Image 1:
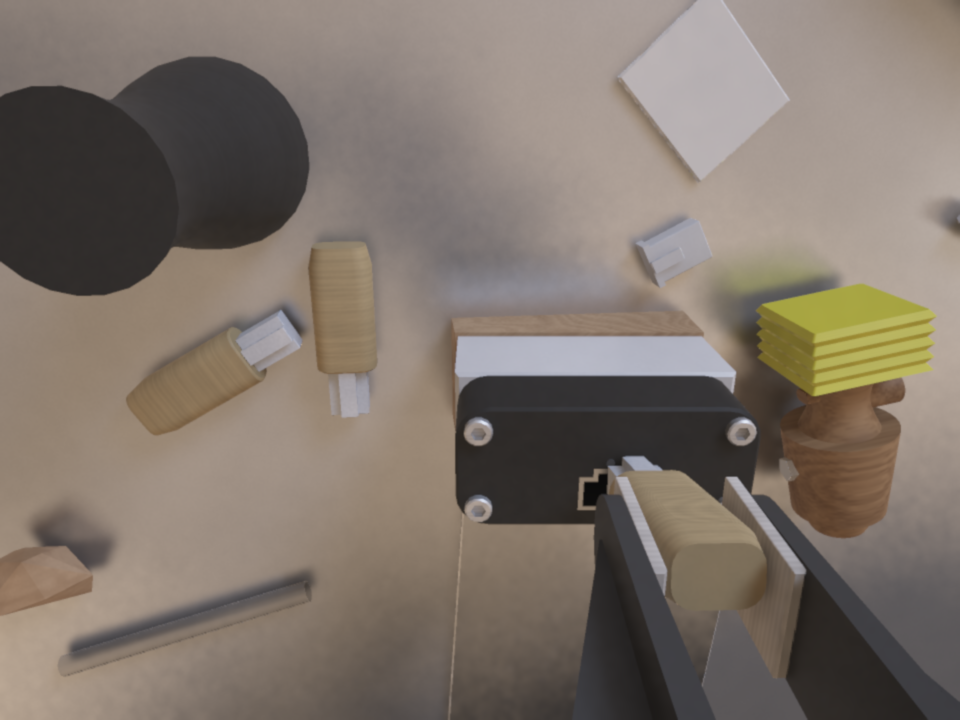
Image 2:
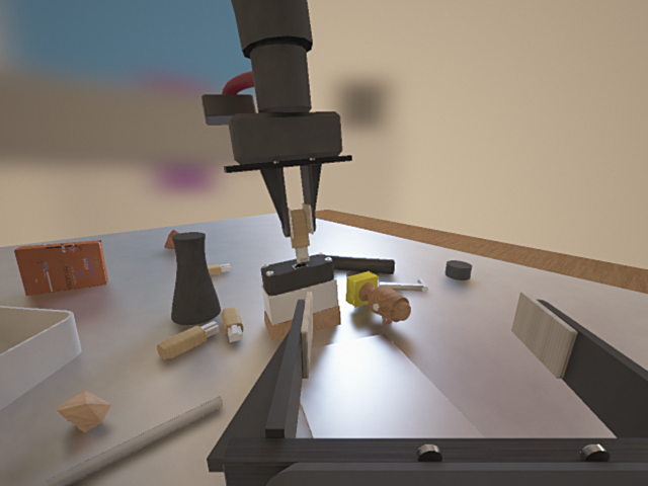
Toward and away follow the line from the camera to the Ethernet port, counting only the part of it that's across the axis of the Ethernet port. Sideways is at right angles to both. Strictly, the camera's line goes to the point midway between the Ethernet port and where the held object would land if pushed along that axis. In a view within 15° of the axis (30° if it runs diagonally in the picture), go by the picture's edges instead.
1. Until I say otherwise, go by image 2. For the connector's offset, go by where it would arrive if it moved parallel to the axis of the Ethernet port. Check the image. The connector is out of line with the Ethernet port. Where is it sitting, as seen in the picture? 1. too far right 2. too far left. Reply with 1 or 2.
1
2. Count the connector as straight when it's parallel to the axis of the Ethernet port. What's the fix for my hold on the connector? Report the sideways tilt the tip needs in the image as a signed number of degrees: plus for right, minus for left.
-2°
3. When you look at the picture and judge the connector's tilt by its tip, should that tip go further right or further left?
The tip should go further left.
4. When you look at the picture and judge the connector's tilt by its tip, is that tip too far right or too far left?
The tip is too far right.
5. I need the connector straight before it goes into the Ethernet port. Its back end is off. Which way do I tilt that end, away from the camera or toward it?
Toward the camera.
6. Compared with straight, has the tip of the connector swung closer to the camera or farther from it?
closer
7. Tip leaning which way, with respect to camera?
Toward the camera.
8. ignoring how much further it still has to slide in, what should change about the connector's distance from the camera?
make it closer
